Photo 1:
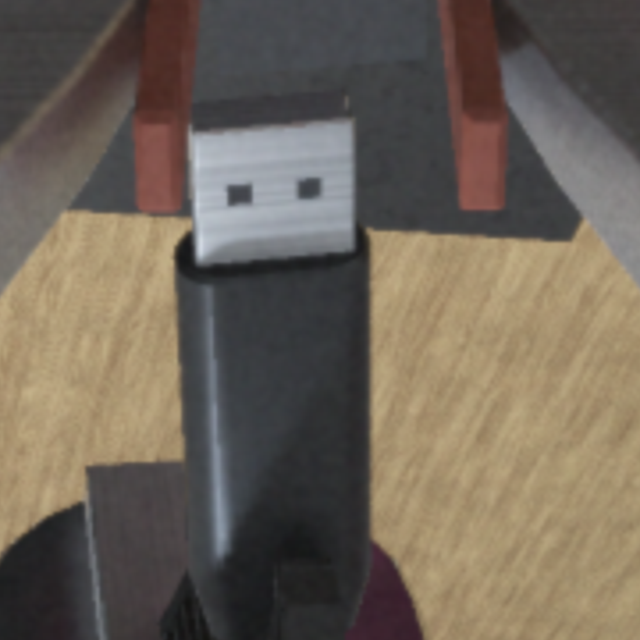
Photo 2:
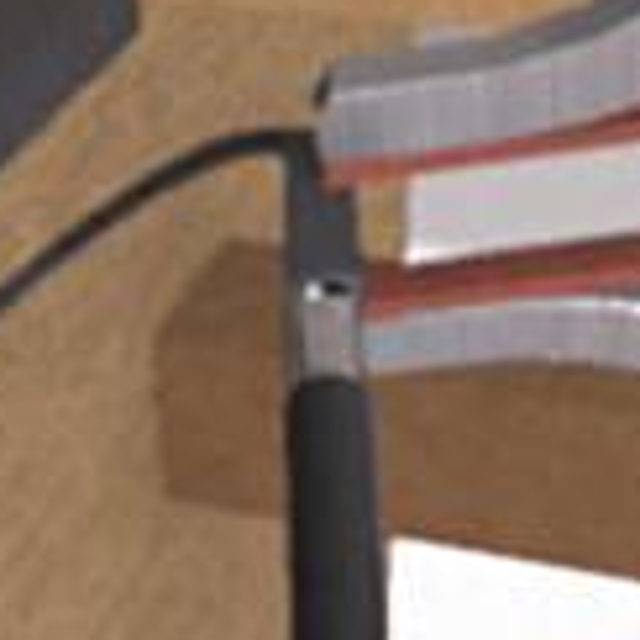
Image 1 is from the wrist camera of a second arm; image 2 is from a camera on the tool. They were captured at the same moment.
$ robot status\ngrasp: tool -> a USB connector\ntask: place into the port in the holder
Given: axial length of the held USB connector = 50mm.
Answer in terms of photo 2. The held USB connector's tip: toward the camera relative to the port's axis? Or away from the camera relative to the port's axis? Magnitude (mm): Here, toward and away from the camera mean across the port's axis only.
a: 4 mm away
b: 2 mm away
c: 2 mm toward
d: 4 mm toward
d
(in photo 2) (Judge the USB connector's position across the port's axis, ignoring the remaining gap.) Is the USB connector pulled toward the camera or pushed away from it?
pulled
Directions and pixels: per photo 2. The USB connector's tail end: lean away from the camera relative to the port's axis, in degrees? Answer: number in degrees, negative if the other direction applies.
0
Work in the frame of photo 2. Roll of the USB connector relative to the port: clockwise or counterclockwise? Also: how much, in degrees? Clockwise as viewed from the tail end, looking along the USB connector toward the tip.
0 degrees
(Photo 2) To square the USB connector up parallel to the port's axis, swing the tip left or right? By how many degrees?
0 degrees
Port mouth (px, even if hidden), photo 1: (316, 41)
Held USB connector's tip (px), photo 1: (269, 110)
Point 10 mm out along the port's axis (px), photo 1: (317, 155)
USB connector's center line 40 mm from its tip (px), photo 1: (279, 521)
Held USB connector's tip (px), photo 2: (323, 344)
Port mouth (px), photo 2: (323, 333)
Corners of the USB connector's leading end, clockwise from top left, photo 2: (300, 294), (348, 293), (346, 390), (300, 392)
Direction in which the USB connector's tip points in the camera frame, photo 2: [0.00, -0.80, 0.60]
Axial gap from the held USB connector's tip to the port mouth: 6 mm
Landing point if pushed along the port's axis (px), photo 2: (322, 304)
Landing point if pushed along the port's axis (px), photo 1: (268, 43)
